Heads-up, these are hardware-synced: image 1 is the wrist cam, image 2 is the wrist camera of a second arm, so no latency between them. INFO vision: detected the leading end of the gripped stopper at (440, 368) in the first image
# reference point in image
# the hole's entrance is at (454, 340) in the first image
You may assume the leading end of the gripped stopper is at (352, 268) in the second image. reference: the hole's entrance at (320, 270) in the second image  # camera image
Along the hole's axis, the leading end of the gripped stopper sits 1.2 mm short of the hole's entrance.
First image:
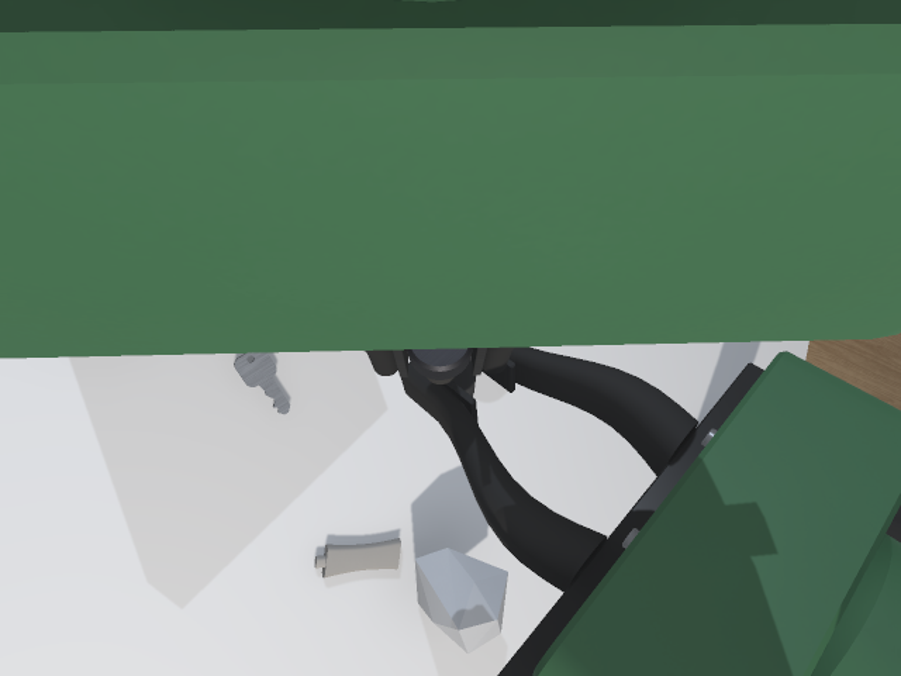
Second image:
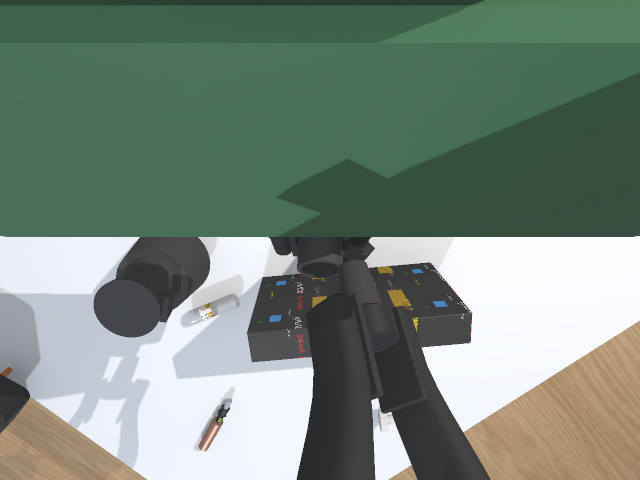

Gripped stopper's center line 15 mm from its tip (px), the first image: (439, 352)
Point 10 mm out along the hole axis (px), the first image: (455, 323)
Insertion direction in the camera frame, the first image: [-0.01, 0.53, 0.85]
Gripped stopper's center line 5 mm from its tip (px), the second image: (355, 281)
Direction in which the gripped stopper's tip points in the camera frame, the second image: [-0.15, -0.80, 0.58]
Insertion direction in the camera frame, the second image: [-0.01, -0.89, 0.46]
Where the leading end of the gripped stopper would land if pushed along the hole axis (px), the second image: (352, 264)
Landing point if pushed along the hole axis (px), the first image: (440, 370)
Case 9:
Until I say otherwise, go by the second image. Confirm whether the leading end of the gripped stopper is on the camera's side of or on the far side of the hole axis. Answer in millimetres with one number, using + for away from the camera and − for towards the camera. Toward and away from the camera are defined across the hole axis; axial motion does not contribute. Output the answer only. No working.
-3.8
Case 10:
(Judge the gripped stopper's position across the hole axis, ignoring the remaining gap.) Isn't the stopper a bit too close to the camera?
Yes
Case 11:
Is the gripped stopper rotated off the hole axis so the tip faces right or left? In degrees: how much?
Left, 8.7 degrees
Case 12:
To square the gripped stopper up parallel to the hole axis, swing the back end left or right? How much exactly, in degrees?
Left, 8.7 degrees
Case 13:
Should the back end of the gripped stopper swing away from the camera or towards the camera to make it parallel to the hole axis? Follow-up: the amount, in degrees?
Away, 7.8 degrees
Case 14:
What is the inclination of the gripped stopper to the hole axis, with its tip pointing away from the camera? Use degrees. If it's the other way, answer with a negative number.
+7.8
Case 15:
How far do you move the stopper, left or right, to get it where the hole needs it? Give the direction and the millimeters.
10.8 mm left
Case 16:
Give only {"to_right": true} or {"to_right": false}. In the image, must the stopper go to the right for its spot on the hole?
{"to_right": false}
